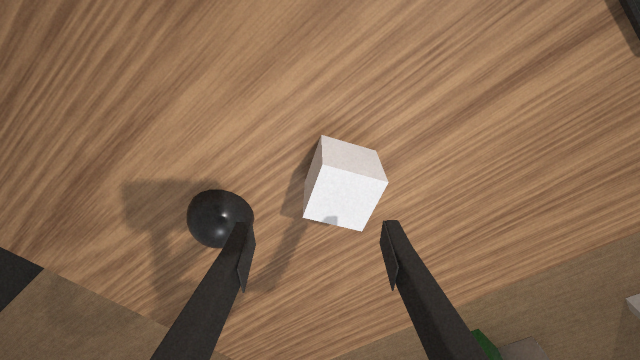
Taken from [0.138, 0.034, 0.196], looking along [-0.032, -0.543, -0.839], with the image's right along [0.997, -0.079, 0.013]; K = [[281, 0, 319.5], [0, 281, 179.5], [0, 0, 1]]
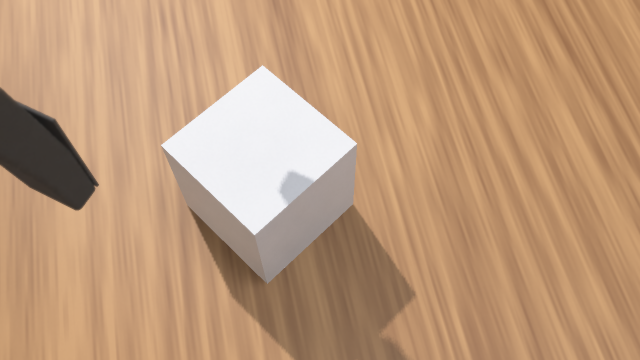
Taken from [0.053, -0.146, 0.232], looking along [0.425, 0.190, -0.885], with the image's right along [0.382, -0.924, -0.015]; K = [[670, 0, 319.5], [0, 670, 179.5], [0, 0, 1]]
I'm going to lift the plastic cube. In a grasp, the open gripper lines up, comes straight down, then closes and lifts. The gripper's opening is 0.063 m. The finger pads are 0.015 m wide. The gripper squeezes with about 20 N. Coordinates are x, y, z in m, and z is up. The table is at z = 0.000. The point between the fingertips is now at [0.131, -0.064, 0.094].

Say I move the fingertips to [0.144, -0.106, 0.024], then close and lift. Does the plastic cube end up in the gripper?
No

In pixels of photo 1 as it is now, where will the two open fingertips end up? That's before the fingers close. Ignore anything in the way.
[298, 209] and [378, 208]

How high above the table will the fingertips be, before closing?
0.024 m

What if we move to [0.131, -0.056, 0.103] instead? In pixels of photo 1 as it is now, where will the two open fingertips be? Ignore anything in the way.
[246, 236] and [385, 234]

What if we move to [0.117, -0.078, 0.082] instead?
[239, 239] and [351, 238]

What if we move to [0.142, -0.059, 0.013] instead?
[289, 149] and [375, 148]

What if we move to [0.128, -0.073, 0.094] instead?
[252, 247] and [374, 245]

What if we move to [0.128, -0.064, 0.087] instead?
[251, 224] and [373, 223]

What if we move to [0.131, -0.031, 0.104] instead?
[232, 192] and [389, 190]

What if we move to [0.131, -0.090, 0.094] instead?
[264, 269] and [379, 267]

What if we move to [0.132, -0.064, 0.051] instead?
[269, 185] and [370, 184]
